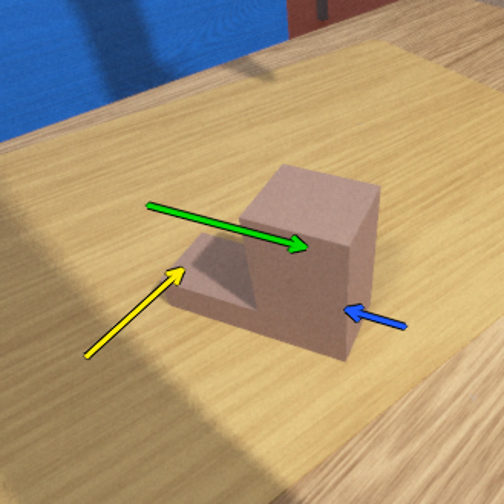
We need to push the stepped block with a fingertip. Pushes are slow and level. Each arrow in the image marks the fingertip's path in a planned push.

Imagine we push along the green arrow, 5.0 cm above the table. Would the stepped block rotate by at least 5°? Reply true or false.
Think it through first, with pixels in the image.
The push goes from (149, 205) to (304, 247).
In the image, it goes mostly right.
The center of mass is at (293, 271). Projected to the push's height, it's at (288, 226).
The push's line passes below the center of mass.
Pushing right, below the center of mass, turns it counterclockwise.
Answer: true
